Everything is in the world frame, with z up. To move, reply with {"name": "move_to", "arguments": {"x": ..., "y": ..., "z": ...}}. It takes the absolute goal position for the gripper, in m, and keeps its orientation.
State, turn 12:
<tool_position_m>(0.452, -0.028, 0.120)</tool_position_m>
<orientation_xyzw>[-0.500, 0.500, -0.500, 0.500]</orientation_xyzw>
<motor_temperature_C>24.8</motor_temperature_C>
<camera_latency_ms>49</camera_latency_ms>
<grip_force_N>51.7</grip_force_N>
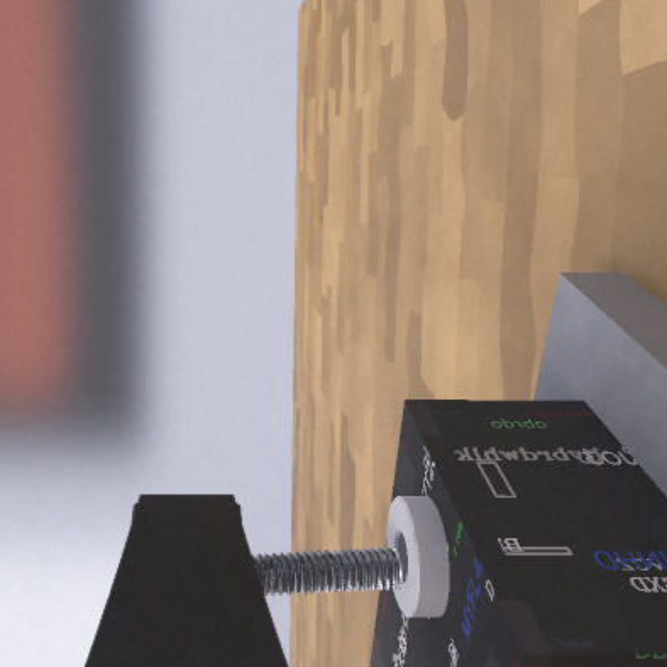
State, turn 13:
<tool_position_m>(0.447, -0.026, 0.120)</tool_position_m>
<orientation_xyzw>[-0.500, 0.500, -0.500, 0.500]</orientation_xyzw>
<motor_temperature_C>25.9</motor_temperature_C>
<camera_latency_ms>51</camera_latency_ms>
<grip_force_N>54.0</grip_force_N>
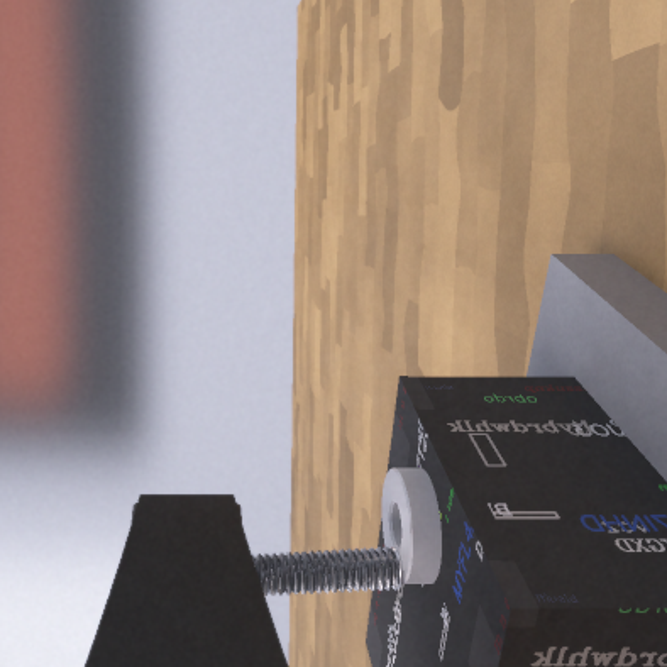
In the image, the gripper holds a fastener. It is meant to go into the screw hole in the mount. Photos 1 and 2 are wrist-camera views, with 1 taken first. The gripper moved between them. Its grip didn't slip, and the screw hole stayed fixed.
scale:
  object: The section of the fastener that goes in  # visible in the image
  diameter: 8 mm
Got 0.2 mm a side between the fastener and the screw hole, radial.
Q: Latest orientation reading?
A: [-0.500, 0.500, -0.500, 0.500]
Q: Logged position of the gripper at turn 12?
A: (0.452, -0.028, 0.120)
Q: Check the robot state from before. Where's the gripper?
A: (0.447, -0.026, 0.120)
